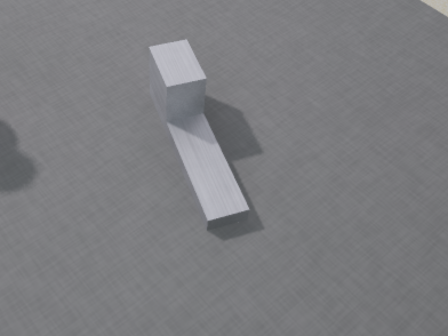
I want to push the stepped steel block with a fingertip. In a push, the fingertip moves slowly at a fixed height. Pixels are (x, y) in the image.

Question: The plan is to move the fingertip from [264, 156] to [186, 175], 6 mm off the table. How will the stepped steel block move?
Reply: It slides, and turns clockwise by about 30° (seen from above).

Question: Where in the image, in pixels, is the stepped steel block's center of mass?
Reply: [185, 113]

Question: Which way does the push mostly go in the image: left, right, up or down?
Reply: left
